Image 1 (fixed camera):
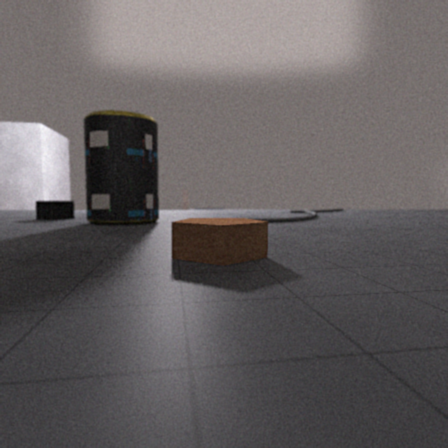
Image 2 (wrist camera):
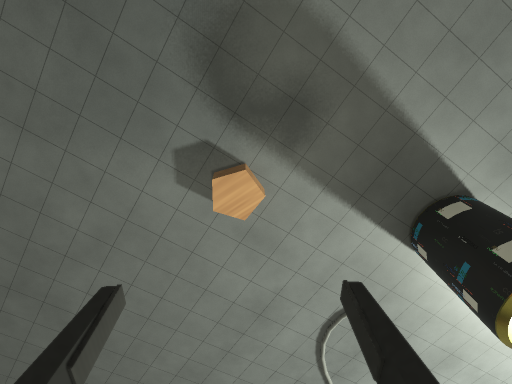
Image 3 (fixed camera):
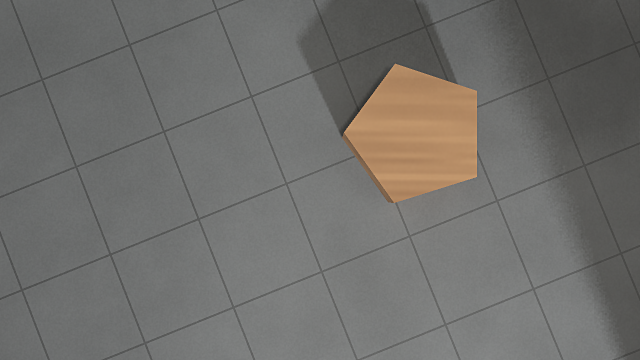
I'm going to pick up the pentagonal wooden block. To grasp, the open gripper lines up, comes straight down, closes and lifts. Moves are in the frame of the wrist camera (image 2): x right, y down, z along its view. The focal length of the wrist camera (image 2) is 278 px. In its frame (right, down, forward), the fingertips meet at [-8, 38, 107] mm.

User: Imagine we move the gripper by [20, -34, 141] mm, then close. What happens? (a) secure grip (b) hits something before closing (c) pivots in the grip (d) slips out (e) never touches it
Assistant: b

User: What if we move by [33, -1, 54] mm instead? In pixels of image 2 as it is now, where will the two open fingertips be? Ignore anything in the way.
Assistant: [226, 257] and [369, 255]

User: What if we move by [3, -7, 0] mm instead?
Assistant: [131, 275] and [347, 271]

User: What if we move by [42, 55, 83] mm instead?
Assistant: [244, 330] and [365, 327]
